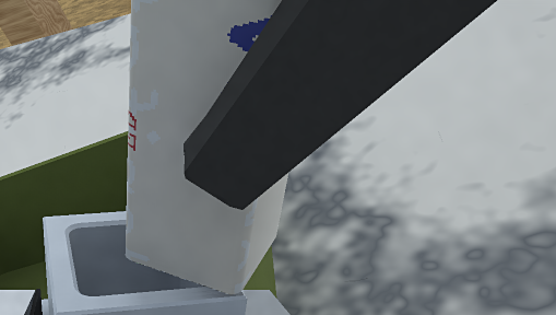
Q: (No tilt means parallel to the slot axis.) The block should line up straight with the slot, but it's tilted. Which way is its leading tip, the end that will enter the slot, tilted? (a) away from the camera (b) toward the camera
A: a

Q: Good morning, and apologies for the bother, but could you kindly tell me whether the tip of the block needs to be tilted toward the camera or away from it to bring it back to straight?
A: Toward

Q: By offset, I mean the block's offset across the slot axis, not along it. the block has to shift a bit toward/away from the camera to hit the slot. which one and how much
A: toward, 1.2 mm

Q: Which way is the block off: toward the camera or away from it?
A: Away from the camera, 1.2 mm.

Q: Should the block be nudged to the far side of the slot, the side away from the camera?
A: No

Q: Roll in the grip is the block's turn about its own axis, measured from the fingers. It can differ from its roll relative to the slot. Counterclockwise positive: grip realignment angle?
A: +23.2°

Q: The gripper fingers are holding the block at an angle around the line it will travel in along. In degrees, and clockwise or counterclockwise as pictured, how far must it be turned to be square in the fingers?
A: 23.2 degrees, counterclockwise

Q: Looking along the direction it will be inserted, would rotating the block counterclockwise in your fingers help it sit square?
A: Yes

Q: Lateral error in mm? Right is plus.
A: 9.8 mm
